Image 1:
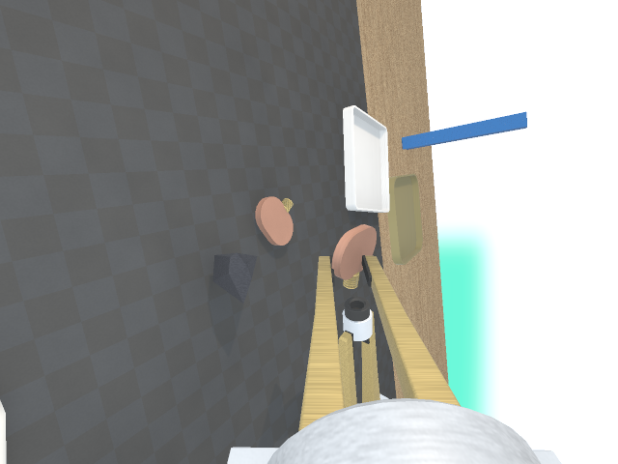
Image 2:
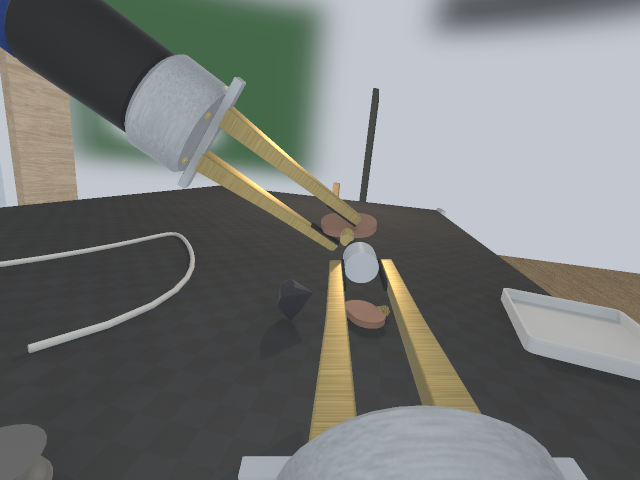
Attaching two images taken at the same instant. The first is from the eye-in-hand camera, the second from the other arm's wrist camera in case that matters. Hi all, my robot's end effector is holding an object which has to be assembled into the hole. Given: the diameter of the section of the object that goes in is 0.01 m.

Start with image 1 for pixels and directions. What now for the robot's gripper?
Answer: Swing the object's tail end 10° left, pivoting on its leading end. Shift the object 0.4 cm right and 0.5 cm away from the camera. Then slide it straight in.
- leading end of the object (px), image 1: (350, 285)
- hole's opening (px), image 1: (356, 303)
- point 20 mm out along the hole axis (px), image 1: (355, 278)
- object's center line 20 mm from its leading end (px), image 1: (354, 257)
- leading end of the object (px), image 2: (346, 240)
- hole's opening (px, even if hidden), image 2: (357, 251)
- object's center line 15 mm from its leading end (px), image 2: (347, 230)
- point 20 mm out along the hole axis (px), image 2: (355, 239)
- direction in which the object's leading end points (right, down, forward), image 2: [-0.13, 0.52, -0.84]
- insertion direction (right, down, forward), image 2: [-0.02, 0.40, -0.92]
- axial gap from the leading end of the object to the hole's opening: 1.8 cm
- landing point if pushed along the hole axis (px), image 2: (348, 251)
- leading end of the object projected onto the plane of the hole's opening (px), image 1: (351, 308)
